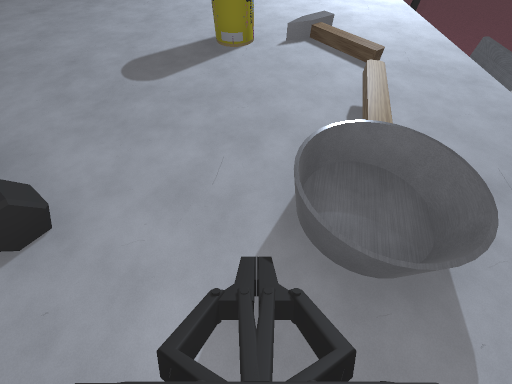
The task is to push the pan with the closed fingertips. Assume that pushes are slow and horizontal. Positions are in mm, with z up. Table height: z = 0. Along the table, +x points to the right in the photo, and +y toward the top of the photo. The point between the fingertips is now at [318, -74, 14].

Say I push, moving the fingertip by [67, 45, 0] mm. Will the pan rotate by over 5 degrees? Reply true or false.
false
